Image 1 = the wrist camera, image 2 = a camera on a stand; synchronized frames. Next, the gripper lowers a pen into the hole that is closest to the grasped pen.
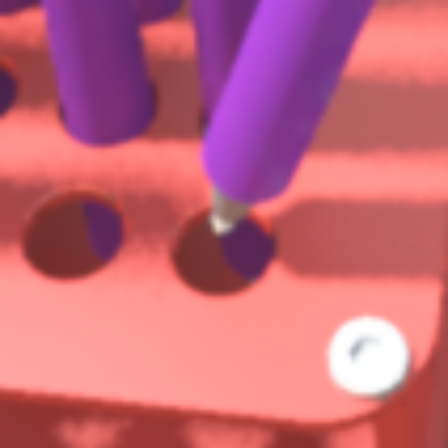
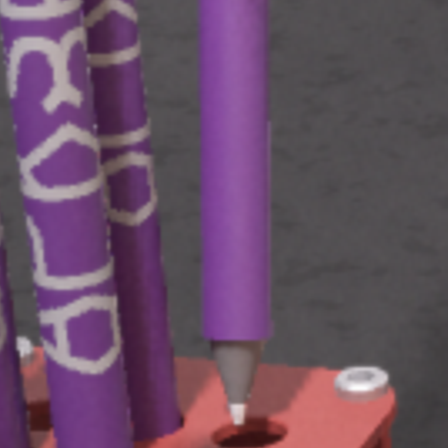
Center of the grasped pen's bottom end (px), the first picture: x=219, y=227
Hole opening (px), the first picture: x=223, y=247
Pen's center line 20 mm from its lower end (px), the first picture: x=274, y=100
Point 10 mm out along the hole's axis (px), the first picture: x=214, y=184
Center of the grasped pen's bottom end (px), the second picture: x=238, y=424
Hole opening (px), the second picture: x=249, y=432
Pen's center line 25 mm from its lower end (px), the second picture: x=236, y=221
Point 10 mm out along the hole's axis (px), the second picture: x=242, y=359
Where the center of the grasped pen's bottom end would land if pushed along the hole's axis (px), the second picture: x=239, y=433
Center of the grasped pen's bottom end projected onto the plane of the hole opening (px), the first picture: x=220, y=235
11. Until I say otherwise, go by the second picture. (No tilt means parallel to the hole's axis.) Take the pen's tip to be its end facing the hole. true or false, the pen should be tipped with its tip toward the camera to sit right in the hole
false
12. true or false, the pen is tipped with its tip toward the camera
true
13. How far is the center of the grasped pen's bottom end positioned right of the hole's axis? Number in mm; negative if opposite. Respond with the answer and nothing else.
-1.3
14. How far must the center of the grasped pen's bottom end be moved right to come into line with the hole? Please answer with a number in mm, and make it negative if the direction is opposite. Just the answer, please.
1.3
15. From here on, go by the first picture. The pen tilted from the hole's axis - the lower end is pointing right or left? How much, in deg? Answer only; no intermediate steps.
18 degrees left
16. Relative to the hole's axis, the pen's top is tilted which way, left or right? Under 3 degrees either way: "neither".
Right
